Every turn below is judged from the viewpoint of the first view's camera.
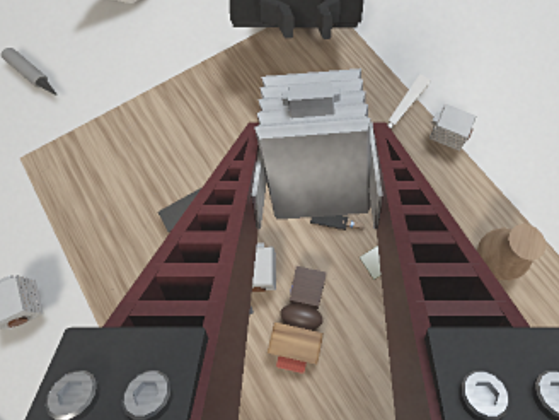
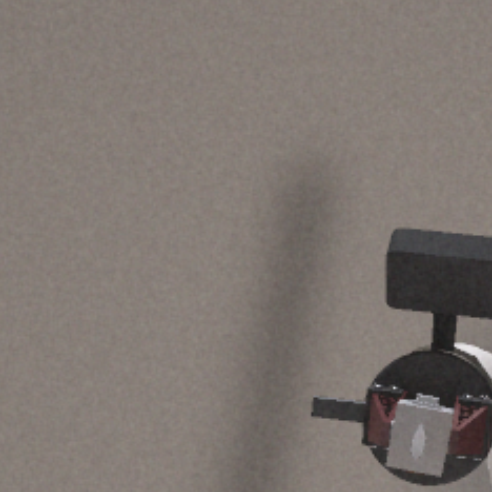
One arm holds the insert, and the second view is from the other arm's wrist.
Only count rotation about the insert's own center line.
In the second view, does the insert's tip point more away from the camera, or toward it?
toward

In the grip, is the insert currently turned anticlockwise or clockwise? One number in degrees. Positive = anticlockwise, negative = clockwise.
+4

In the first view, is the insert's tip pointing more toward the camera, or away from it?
away
